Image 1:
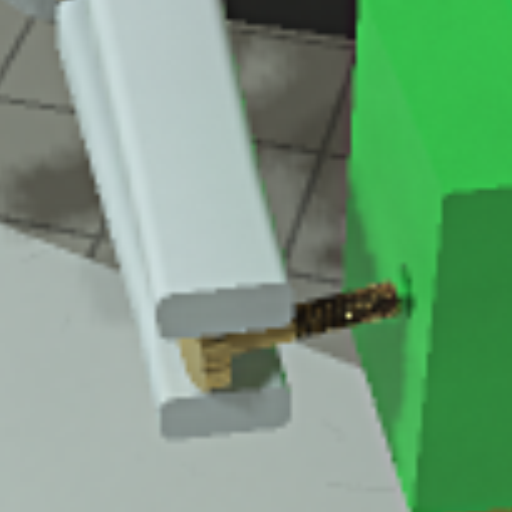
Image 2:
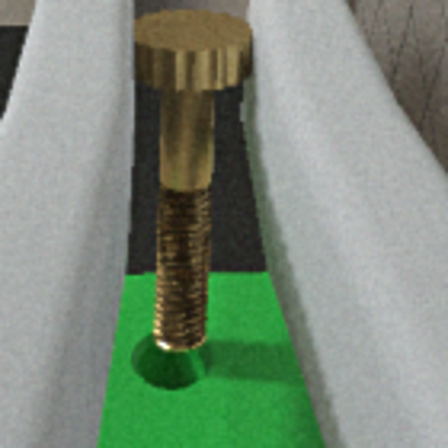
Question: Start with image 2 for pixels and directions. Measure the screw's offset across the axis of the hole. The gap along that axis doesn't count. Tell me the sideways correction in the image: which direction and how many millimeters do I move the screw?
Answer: Left, 0.8 mm
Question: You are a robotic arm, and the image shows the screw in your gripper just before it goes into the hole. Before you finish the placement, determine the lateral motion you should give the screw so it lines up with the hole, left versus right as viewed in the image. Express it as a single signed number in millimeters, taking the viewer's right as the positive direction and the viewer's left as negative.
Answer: -0.8 mm
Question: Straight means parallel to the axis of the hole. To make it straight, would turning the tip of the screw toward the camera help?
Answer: No
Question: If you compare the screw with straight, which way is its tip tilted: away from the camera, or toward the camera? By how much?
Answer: Toward the camera, 10.3 degrees
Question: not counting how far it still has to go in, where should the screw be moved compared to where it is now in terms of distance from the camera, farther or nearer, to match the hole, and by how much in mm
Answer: nearer, 0.8 mm
